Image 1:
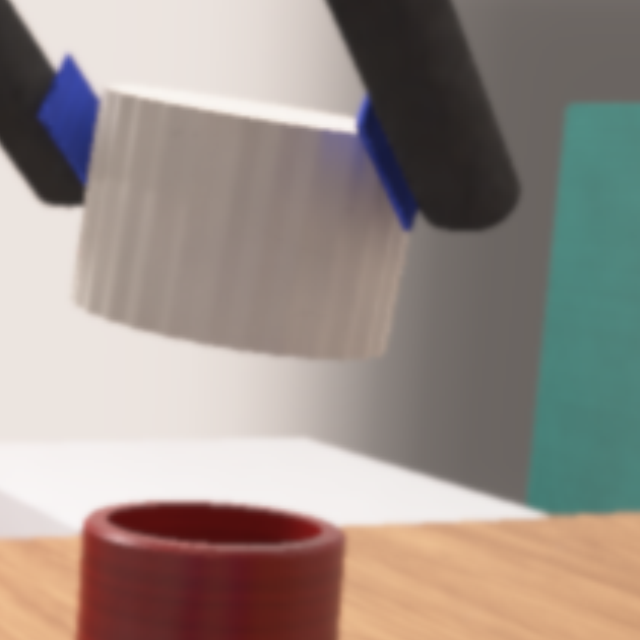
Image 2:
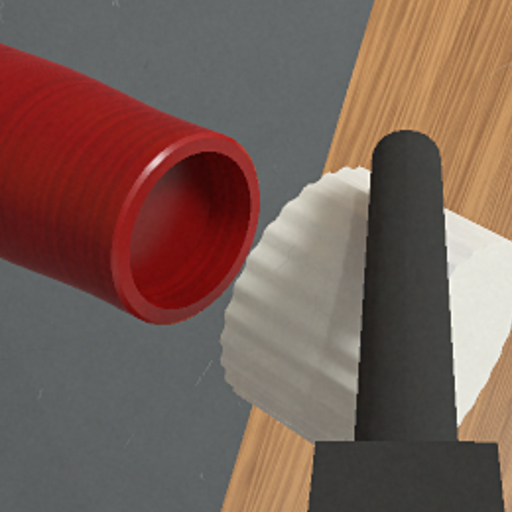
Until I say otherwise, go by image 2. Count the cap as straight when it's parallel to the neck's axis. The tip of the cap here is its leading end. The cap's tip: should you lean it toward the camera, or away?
away

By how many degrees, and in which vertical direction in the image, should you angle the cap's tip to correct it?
6° down
